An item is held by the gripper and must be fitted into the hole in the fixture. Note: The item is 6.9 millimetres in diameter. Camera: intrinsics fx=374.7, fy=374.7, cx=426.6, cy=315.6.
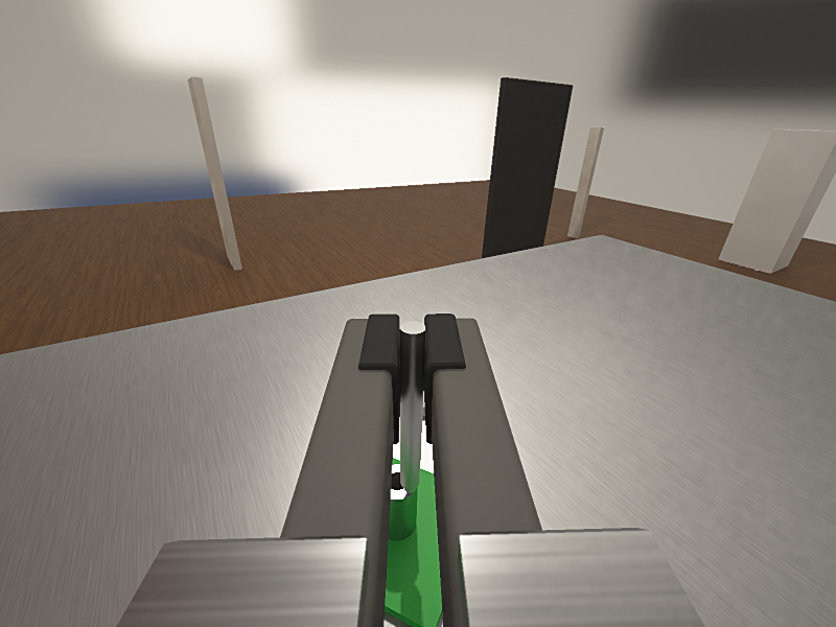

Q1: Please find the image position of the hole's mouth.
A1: x=397, y=481
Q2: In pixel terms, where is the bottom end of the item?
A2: x=409, y=488
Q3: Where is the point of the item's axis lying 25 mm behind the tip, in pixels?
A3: x=410, y=435
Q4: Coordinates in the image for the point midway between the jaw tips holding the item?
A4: x=412, y=351
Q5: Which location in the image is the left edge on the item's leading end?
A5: x=404, y=488
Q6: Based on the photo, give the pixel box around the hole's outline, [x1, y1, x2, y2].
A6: [386, 472, 407, 490]
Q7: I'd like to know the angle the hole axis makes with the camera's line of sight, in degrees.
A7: 38
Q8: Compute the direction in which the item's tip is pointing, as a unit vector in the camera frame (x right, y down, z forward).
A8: [-0.03, 0.88, 0.47]
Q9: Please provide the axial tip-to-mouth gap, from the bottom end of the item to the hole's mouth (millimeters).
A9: 2.2
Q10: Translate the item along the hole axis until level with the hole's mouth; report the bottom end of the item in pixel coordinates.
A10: x=409, y=492
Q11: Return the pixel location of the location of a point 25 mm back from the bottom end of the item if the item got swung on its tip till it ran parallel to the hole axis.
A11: x=410, y=435
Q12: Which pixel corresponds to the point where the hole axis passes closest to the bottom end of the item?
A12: x=397, y=477
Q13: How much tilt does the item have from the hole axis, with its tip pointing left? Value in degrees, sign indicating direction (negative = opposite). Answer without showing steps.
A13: 0
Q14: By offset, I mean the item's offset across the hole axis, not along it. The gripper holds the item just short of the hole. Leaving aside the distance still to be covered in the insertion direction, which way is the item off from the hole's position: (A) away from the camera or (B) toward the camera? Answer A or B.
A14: B
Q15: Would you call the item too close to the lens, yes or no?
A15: Yes
